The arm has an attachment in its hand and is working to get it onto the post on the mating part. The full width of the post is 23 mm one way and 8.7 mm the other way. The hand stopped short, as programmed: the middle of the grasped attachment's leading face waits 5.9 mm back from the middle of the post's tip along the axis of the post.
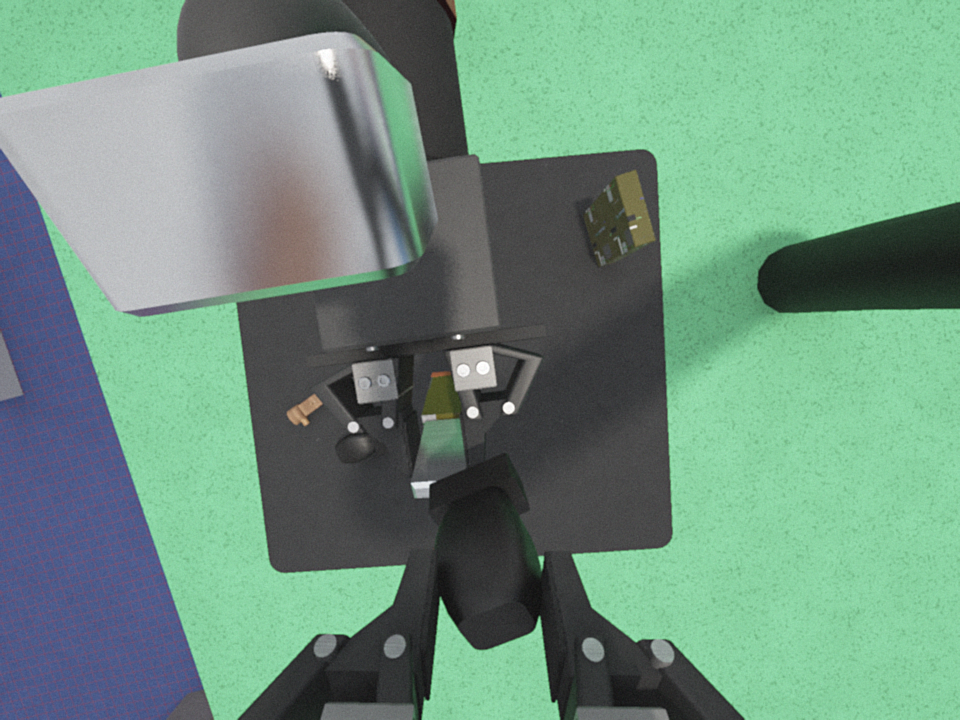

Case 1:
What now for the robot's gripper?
Swing the attachment's back end 7° left, pivoting on its leading end. Turn it 17° clockwise, as seen from its back end. Move the attachment 14.7 mm left and 11.5 mm away from the camera. Then slide it straight on.

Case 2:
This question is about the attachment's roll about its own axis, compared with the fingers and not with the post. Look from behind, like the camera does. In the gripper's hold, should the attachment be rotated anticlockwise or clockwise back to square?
It should be rotated clockwise by 24 degrees.

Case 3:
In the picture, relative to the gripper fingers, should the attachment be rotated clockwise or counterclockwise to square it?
It should be rotated clockwise.

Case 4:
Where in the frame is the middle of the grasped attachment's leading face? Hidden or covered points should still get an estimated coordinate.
(476, 484)

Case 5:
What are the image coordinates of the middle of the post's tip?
(439, 491)

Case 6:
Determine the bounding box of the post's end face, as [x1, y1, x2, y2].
[414, 485, 463, 498]

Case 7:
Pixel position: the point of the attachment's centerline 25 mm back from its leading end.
(484, 538)

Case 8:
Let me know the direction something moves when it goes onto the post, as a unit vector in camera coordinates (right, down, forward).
[0.01, -0.44, 0.90]

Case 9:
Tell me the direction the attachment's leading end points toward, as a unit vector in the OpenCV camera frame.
[-0.12, -0.42, 0.90]

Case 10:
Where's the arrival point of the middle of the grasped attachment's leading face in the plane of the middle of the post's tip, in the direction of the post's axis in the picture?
(476, 473)

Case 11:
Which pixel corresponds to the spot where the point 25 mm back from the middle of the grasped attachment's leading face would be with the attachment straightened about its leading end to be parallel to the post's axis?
(475, 539)

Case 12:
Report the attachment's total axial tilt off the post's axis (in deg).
7

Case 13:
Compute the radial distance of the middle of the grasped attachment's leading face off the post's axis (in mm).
18.6
